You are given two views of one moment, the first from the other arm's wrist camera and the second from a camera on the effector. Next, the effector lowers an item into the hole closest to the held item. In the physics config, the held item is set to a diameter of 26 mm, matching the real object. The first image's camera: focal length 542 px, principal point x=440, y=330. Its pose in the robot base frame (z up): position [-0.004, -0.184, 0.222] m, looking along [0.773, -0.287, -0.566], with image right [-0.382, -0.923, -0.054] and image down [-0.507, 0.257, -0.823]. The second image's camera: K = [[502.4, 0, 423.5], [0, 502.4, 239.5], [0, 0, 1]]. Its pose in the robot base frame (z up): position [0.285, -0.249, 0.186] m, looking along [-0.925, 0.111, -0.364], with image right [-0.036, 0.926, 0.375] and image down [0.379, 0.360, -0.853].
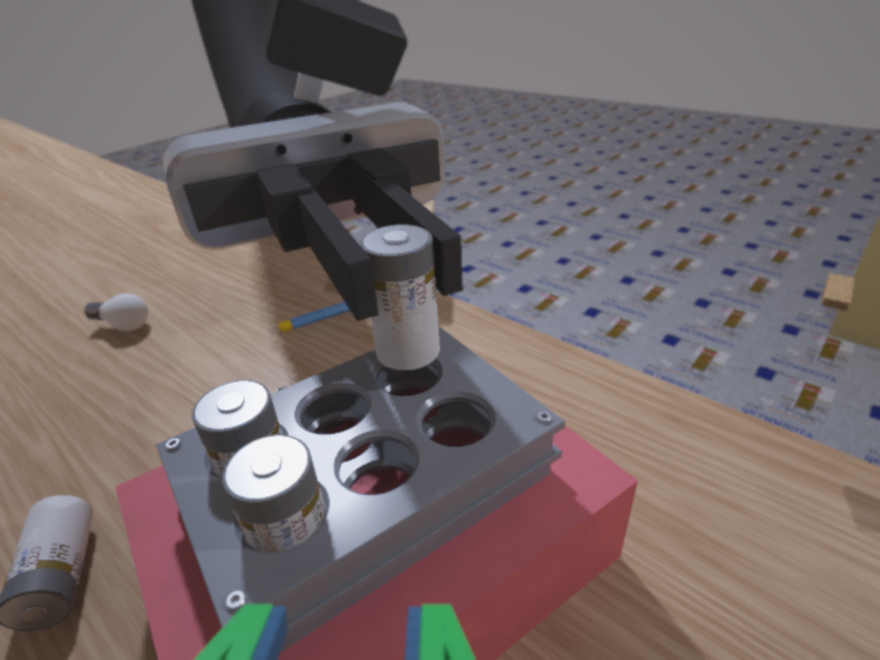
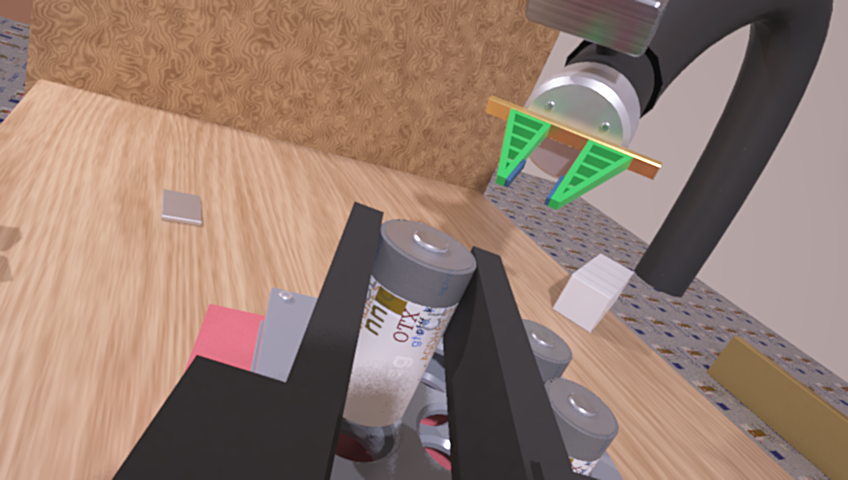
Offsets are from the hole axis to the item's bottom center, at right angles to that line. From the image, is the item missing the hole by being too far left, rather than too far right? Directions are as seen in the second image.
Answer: Yes
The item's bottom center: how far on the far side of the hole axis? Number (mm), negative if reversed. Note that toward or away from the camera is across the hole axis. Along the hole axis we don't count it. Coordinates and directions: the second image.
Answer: -0.3
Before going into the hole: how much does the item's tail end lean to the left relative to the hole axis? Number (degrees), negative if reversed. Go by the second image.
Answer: 0
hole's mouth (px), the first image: x=407, y=372
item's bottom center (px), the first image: x=408, y=350
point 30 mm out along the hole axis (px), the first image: x=400, y=312
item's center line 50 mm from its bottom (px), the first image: x=396, y=238
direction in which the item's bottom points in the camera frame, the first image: [0.05, 0.82, 0.57]
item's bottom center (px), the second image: x=363, y=392
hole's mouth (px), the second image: x=356, y=420
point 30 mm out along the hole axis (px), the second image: x=392, y=341
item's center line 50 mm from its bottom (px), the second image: x=429, y=243
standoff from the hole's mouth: 10.7 mm
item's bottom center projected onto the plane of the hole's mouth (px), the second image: x=351, y=419
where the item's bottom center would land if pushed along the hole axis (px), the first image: x=410, y=371
